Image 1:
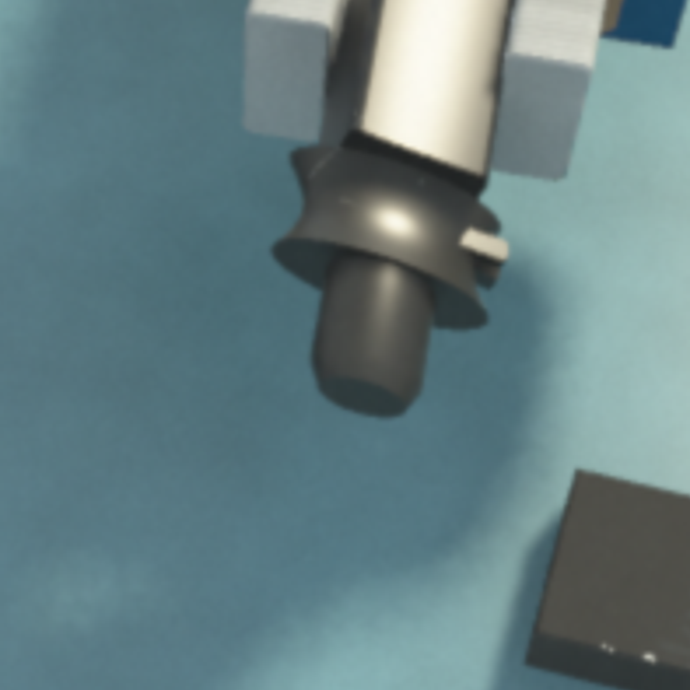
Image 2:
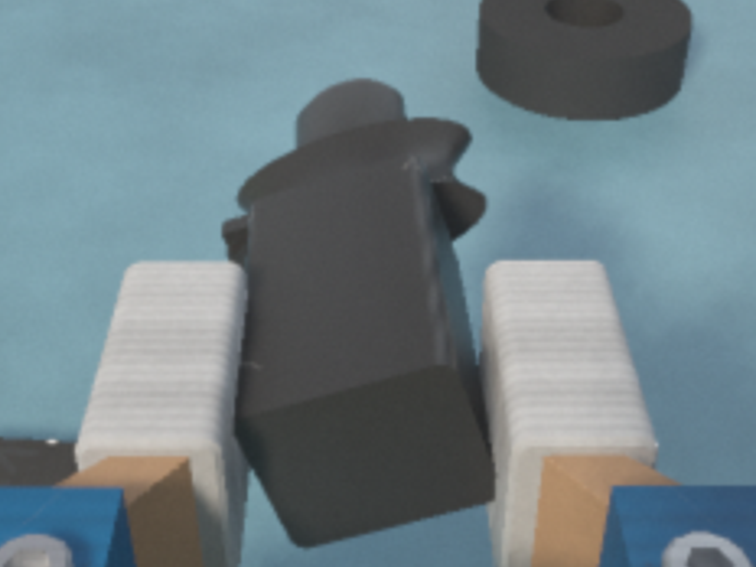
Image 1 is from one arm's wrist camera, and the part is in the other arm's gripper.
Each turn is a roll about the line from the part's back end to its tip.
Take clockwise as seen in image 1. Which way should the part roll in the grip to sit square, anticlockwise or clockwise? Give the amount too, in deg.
anticlockwise, 18 degrees
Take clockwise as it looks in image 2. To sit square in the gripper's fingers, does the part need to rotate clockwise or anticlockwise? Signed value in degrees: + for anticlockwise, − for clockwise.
-18
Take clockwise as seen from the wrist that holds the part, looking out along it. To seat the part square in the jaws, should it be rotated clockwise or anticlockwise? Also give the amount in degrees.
clockwise, 18 degrees
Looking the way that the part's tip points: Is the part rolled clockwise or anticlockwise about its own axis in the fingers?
anticlockwise
